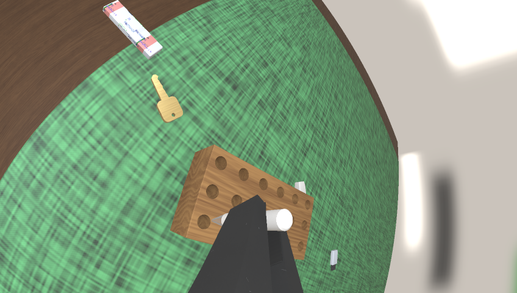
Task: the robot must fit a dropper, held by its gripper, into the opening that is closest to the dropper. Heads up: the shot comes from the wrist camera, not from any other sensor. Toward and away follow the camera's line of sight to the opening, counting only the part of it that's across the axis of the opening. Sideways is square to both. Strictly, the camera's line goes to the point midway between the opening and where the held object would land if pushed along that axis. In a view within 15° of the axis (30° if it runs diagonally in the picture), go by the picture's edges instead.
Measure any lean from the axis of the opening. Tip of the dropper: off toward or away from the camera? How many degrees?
Away, 6°
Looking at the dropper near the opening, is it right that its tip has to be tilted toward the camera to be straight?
Yes
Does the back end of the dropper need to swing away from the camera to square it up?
Yes
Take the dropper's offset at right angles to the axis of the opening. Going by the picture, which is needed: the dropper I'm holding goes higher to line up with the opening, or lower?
lower
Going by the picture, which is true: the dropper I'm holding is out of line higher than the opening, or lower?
higher
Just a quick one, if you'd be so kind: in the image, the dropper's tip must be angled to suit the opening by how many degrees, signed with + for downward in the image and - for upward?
-3°
